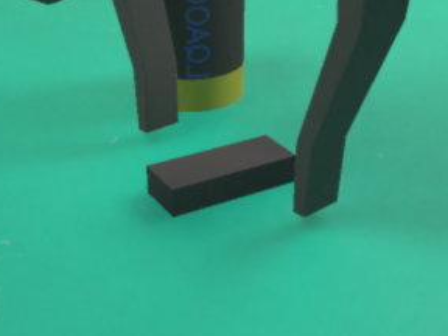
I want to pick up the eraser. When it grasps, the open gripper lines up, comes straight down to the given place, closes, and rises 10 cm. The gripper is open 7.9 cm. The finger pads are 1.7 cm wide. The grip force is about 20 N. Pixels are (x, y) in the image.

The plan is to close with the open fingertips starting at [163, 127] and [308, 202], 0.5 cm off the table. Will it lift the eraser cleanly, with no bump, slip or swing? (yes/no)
yes
